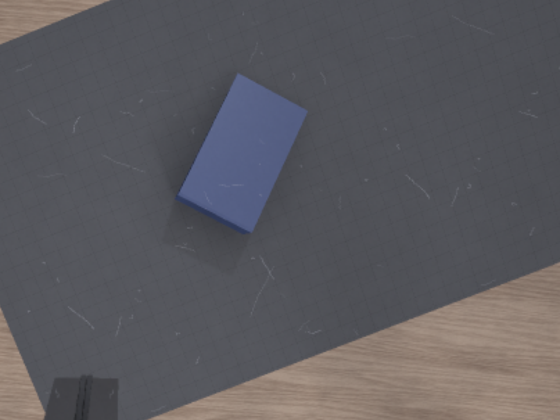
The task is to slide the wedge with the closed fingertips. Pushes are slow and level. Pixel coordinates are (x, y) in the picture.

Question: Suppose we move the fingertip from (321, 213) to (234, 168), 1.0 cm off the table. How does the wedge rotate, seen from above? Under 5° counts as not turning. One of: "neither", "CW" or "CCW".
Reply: neither
